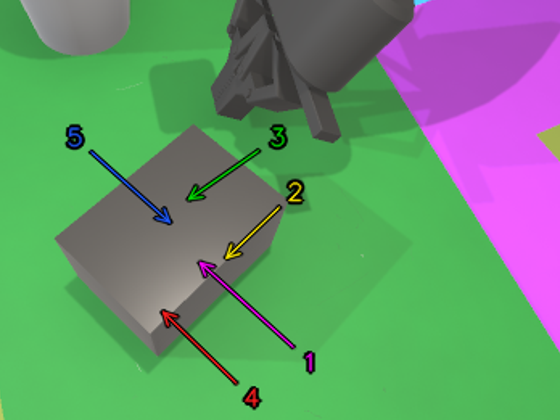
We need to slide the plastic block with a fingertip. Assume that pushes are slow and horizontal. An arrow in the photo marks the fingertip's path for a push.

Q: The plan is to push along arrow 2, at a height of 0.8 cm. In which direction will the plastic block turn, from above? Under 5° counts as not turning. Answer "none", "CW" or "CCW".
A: CW
